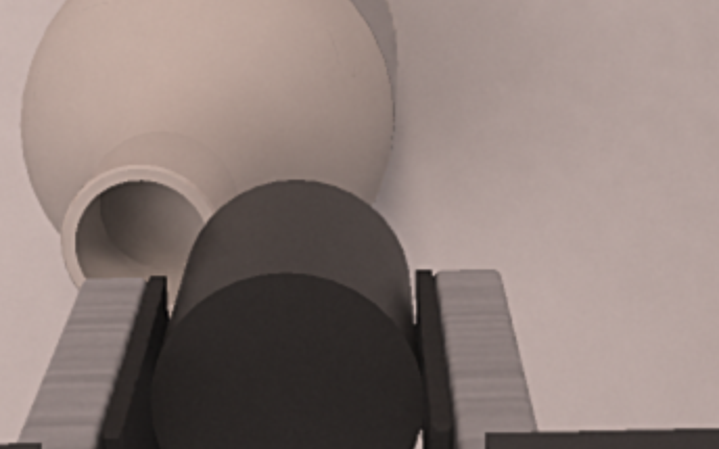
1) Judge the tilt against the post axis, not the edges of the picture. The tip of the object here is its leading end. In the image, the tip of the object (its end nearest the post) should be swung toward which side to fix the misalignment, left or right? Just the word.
right

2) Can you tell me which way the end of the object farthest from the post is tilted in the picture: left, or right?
Right

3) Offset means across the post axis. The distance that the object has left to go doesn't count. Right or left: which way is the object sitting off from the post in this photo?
right

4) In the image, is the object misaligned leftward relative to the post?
No

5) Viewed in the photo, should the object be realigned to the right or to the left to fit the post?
Left
